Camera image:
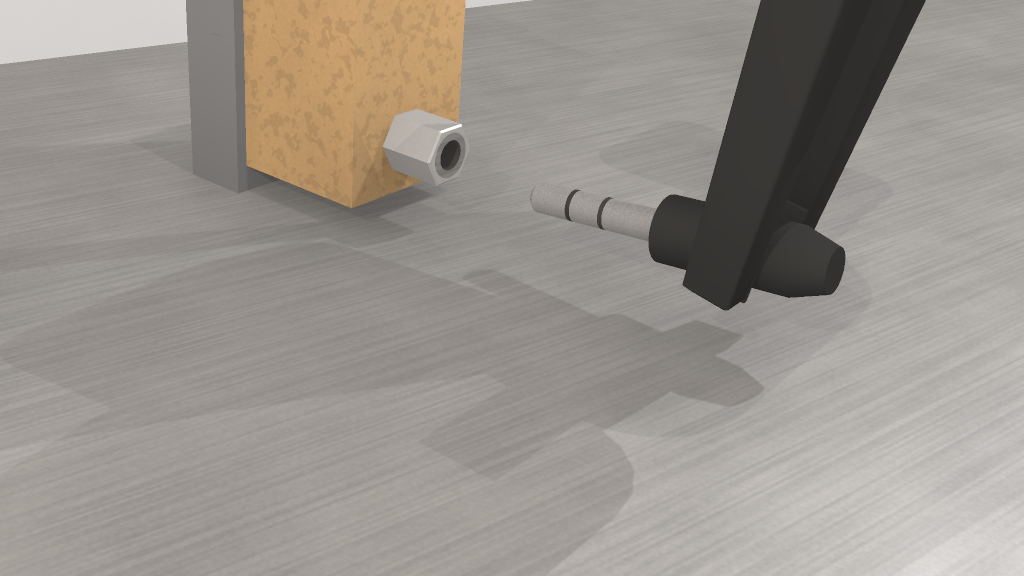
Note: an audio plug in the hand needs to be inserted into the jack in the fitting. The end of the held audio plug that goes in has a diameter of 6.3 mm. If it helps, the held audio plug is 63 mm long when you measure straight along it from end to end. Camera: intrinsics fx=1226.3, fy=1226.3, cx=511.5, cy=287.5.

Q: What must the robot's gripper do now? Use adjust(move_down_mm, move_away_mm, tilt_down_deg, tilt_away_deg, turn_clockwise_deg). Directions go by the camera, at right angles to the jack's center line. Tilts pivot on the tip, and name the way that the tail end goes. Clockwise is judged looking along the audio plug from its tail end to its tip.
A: adjust(-1.9, -1.0, 5, 2, 0)
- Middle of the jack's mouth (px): [450, 155]
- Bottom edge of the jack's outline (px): [445, 170]
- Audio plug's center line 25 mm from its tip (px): [643, 222]
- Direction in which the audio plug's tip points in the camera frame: [-0.80, -0.25, 0.55]
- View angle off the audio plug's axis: 57 deg
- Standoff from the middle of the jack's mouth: 22.7 mm
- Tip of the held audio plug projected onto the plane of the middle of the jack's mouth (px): [450, 164]
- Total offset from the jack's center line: 2.1 mm
